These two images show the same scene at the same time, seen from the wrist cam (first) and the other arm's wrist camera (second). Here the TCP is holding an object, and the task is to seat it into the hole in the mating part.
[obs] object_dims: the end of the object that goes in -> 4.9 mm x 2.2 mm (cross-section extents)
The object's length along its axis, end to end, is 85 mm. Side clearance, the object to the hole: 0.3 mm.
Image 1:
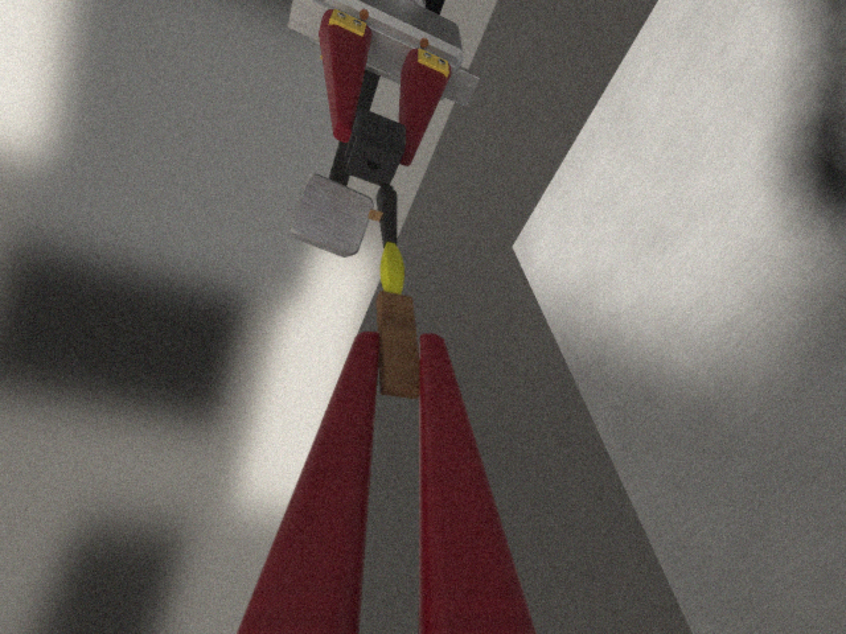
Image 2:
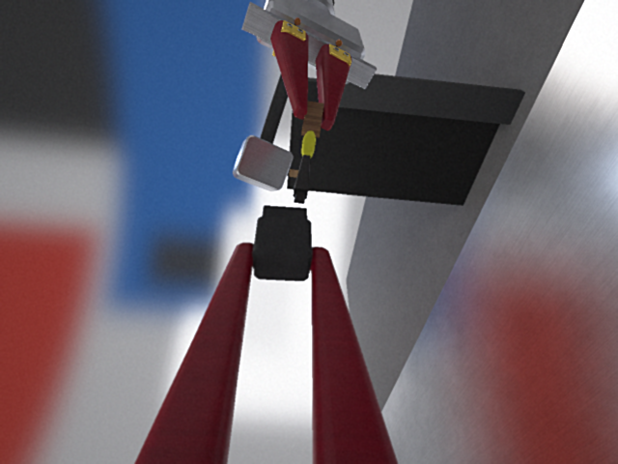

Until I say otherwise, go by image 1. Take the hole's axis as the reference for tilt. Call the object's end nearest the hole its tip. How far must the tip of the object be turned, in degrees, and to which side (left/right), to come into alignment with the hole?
6 degrees, right
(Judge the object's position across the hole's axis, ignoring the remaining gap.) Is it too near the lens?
No
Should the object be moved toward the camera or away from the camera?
toward the camera
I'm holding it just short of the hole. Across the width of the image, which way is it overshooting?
To the right.
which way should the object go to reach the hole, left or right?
left
